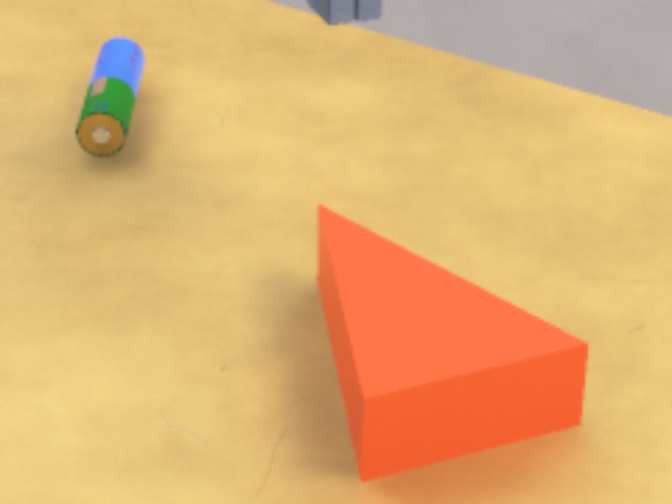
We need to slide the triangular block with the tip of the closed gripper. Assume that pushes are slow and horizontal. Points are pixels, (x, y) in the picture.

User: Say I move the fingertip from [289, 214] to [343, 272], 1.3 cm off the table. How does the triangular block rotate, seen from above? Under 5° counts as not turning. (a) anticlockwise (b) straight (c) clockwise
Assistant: b
